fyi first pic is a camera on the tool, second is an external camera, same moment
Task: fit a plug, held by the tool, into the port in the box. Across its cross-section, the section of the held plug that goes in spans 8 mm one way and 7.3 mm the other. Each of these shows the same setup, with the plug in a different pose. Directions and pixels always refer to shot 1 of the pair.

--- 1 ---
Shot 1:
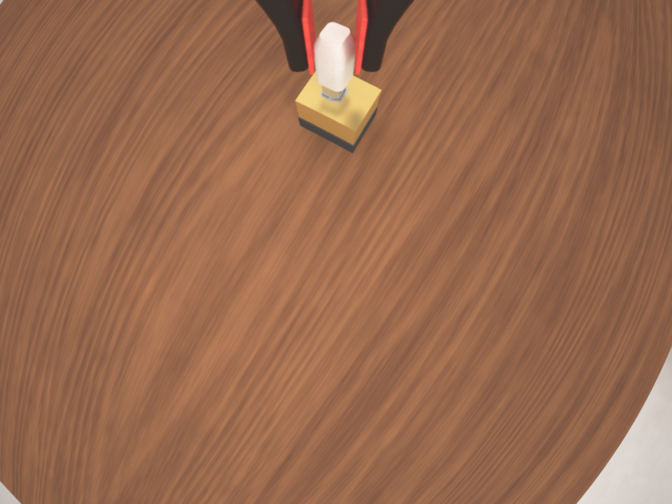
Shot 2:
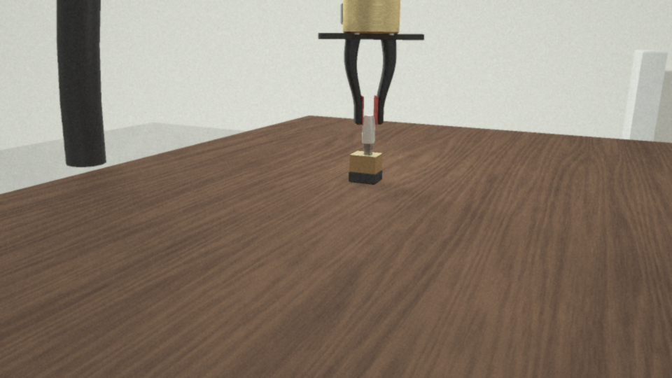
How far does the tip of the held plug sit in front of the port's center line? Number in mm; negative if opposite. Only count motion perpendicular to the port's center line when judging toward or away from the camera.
0.0
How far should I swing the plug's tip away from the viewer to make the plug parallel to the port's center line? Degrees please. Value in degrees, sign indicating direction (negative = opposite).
0
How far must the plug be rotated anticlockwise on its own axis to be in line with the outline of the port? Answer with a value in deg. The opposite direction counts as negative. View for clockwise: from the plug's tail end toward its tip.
0
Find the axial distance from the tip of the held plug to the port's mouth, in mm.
0.2

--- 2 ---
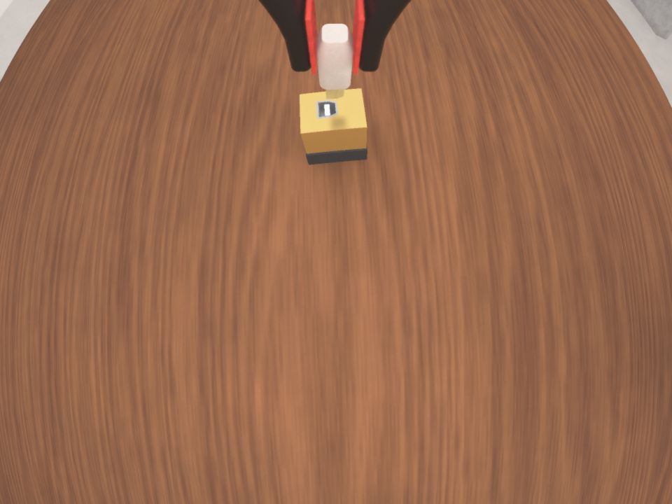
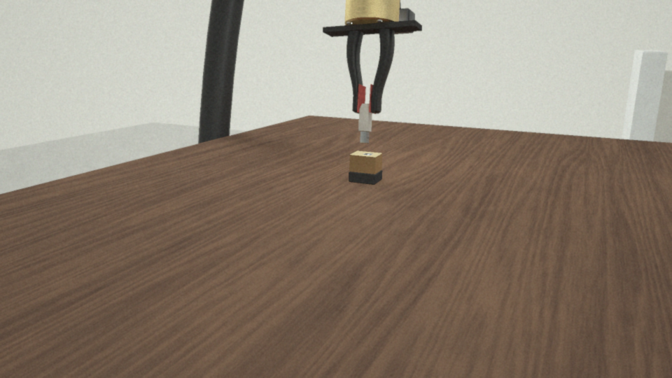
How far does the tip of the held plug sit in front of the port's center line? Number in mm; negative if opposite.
-0.2
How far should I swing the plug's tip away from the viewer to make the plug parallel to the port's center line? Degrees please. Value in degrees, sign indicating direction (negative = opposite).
-13
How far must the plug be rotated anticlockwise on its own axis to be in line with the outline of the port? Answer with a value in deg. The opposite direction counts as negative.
+4
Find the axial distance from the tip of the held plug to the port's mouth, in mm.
11.8
